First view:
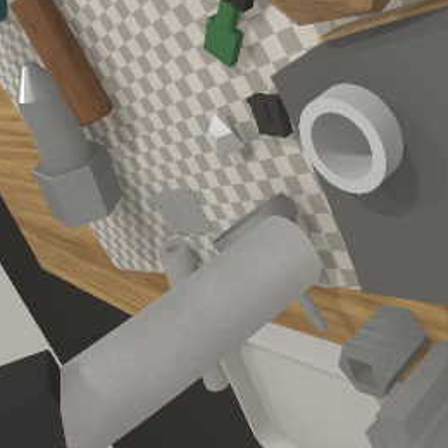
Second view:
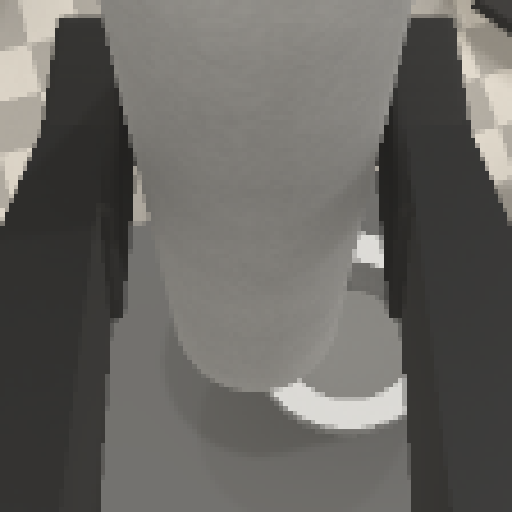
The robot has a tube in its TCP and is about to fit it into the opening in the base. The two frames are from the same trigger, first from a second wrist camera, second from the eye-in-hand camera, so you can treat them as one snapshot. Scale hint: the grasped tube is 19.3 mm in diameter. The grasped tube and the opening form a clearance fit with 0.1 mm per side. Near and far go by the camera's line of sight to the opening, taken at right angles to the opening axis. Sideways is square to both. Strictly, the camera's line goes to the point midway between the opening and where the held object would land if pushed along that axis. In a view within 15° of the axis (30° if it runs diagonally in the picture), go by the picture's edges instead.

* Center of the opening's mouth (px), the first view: [341, 146]
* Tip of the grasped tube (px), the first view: [290, 250]
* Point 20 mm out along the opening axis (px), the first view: [295, 185]
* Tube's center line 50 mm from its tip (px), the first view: [127, 376]
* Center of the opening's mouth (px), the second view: [350, 329]
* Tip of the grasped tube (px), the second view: [256, 313]
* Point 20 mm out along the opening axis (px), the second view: [355, 305]
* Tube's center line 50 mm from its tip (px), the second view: [256, 196]
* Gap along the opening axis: 29.5 mm
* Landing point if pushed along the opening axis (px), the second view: [260, 348]
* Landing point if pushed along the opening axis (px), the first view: [357, 189]
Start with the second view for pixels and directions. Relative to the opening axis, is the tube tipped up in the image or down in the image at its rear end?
Up
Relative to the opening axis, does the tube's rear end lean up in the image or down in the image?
Up
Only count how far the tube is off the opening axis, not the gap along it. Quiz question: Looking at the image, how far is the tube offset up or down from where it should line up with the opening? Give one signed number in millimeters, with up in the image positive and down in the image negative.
-2.5 mm
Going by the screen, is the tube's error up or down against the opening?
The error is down on the screen.
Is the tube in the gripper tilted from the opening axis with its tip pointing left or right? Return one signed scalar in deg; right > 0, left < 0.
-1.2
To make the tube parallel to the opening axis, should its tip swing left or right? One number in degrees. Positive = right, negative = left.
1.2
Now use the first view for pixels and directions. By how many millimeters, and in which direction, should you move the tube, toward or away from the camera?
5.8 mm toward the camera
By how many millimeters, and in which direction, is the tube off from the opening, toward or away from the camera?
5.8 mm away from the camera
